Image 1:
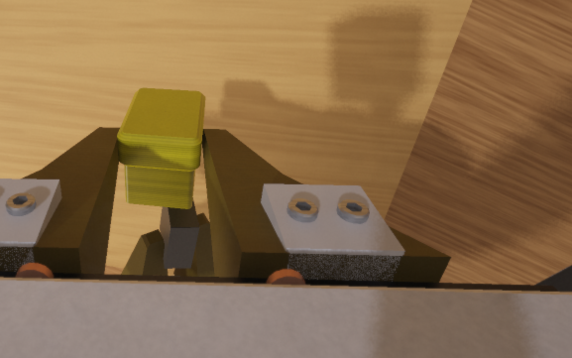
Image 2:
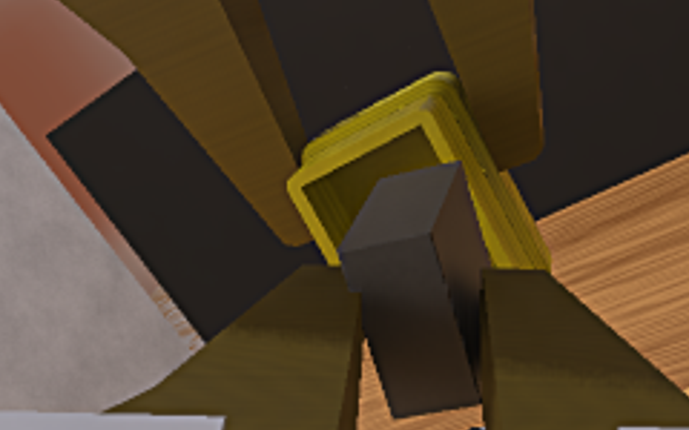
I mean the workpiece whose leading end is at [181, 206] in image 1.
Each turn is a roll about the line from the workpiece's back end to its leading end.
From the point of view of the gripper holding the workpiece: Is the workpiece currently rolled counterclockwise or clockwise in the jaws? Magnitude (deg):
17 degrees counterclockwise
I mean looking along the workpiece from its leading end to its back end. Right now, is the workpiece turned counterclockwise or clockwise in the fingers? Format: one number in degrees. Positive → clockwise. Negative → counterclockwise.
17
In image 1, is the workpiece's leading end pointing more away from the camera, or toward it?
toward
